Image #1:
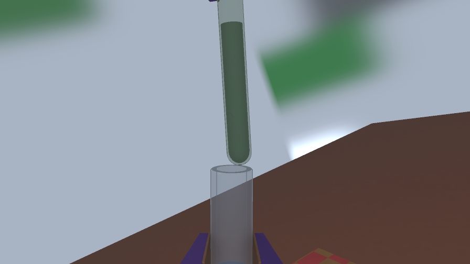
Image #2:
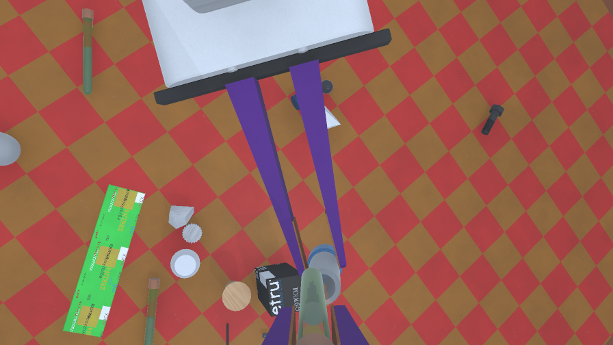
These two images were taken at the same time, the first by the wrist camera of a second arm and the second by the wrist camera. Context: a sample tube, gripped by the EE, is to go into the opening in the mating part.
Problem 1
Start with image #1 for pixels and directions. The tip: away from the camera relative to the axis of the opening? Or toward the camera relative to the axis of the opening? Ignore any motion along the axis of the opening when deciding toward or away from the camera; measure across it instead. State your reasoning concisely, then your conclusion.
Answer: Image #1: tip at [239, 164], opening at [231, 168]
Image #2: tip at [311, 275], opening at [322, 287]
Let g be the gap along the axis, d the offset away from image #1's camera, and s the offset to the right in image #1
s ≈ 3.0 mm
In image #1 it looks 1.3 mm out along the axis: 0.98 g + 0.21 d = 1.3
In image #2 it looks -4.2 mm out along the axis: 0.26 g + 0.91 d + 0.32 s = -4.2
Solving: g = 2.7 mm, d = -6.4 mm
Final answer: toward
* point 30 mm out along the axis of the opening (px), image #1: [231, 88]
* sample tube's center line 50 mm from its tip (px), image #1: [231, 20]
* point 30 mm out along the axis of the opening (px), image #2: [319, 309]
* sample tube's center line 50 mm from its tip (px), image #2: [313, 314]
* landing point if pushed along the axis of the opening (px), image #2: [312, 274]
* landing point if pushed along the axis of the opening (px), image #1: [239, 172]
